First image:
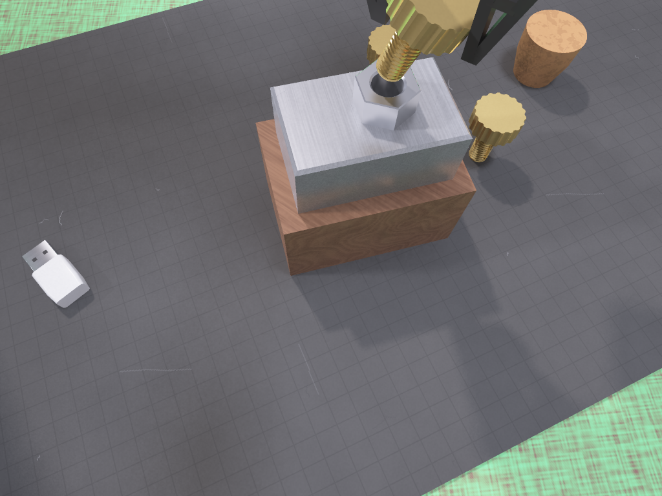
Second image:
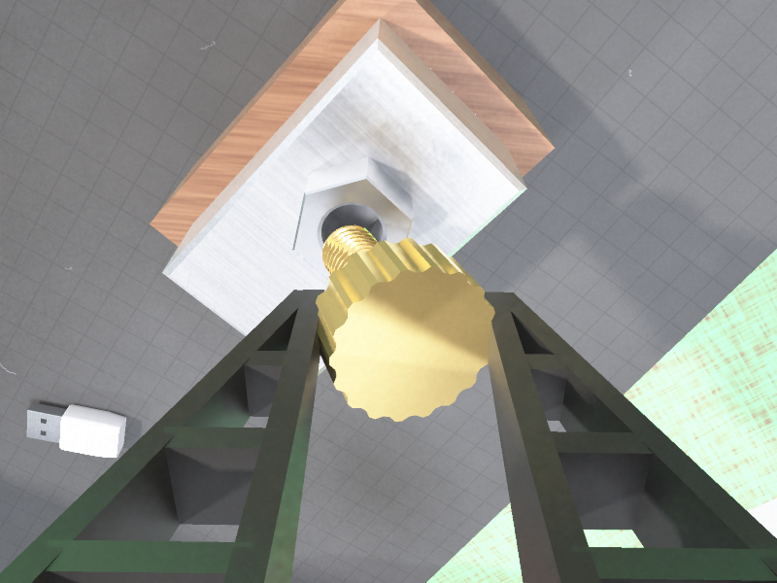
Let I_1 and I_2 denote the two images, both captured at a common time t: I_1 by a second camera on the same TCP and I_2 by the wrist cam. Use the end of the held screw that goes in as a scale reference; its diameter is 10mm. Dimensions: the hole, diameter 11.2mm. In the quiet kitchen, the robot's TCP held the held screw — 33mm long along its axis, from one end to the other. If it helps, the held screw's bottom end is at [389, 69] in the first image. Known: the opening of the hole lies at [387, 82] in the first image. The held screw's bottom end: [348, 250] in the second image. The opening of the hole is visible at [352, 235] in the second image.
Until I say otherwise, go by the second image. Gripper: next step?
Tilt the held screw's back end 19° to the left and 3° away from the viewer, pivoting on its tip. Then guide it straight in.

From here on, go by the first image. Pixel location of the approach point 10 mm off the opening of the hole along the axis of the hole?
[392, 59]

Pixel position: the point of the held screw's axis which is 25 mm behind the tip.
[428, 13]

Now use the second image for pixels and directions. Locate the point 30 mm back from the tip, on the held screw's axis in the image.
[407, 335]

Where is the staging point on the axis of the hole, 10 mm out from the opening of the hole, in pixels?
[349, 259]

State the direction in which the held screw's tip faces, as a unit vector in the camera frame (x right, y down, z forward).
[-0.32, -0.44, 0.84]

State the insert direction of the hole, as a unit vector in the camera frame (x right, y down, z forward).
[0.01, -0.47, 0.88]

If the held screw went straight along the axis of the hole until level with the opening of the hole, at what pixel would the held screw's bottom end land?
[350, 236]

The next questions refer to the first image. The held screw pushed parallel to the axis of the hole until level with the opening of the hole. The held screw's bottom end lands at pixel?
[386, 83]

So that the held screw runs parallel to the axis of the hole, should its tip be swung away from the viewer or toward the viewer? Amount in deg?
toward, 6°

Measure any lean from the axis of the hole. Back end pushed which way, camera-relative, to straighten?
Away from the camera.
